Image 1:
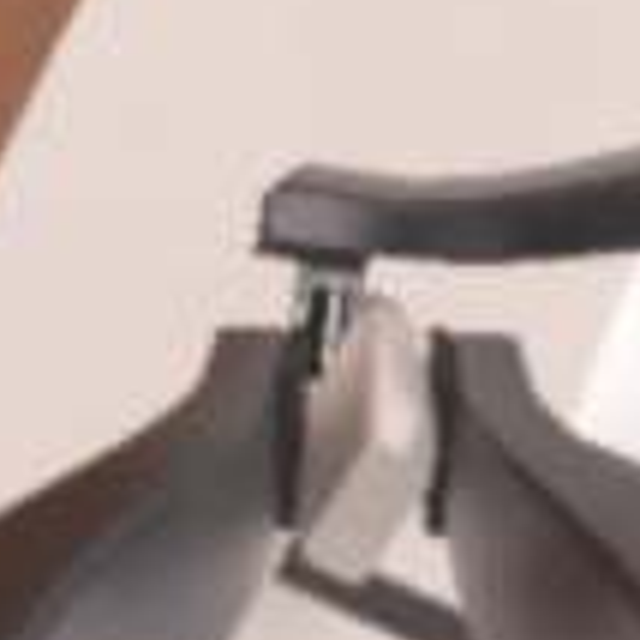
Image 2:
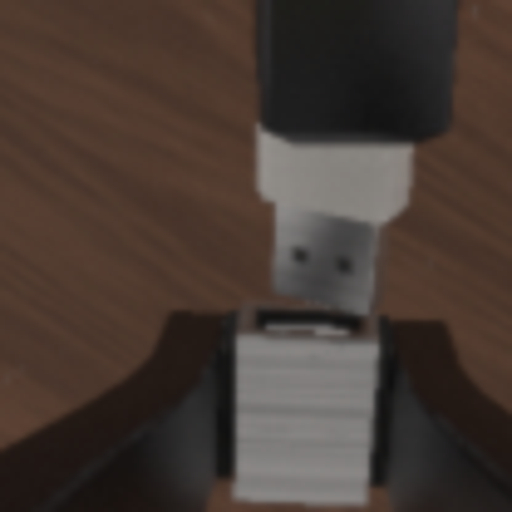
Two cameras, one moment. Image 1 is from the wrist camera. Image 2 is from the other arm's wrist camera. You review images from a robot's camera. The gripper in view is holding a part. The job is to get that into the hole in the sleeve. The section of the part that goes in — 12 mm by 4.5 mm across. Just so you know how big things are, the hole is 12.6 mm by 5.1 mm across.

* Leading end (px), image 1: [363, 336]
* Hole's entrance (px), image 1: [324, 335]
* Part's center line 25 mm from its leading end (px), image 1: [364, 410]
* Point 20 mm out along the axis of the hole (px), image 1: [317, 389]
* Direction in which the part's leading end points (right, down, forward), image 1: [0.06, -0.25, 0.97]
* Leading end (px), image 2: [328, 297]
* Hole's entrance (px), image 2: [308, 320]
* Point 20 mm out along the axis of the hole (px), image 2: [314, 163]
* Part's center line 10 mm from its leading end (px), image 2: [332, 216]
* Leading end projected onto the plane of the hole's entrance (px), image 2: [326, 341]
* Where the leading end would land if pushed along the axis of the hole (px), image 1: [364, 322]

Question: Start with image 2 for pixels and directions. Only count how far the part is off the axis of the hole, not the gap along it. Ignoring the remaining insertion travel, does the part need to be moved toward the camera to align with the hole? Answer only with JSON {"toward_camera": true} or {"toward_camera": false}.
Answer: {"toward_camera": false}

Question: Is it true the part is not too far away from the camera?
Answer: Yes

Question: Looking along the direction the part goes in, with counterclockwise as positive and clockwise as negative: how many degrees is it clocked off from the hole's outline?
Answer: -24°

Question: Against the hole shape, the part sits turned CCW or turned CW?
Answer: CW

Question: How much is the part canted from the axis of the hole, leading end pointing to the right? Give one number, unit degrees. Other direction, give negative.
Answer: 0

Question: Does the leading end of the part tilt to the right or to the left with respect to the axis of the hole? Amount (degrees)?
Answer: 0°

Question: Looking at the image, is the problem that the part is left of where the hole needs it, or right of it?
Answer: It's right of it.

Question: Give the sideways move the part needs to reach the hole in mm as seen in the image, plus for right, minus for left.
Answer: -2.3 mm

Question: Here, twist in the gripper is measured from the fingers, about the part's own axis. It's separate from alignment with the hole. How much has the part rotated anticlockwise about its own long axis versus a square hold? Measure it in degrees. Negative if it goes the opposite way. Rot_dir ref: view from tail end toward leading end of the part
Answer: -28

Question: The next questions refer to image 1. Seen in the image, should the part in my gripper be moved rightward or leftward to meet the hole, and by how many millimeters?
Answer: Leftward, 5.0 mm

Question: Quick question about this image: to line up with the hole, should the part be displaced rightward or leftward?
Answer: It should be displaced leftward.

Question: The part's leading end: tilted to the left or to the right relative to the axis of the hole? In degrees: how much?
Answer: 1° left
